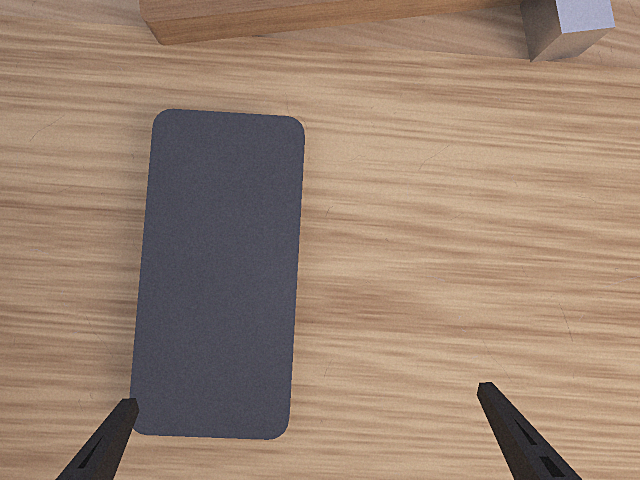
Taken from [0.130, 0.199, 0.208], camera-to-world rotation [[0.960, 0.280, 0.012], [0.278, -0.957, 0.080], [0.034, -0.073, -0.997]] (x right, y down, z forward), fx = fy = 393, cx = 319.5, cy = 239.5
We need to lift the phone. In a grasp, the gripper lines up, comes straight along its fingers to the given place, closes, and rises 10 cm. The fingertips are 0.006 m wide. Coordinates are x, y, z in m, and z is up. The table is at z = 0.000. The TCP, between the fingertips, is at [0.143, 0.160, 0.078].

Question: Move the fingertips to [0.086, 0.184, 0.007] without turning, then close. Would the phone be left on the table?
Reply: No.

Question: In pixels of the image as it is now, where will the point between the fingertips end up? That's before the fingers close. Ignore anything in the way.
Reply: [213, 271]

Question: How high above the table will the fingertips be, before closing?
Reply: 0.007 m

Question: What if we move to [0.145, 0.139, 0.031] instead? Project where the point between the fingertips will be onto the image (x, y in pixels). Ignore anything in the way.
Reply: [301, 409]

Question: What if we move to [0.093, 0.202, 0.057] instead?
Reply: [215, 232]

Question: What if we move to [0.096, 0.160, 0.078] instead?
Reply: [168, 355]

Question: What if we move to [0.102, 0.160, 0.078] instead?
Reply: [186, 360]
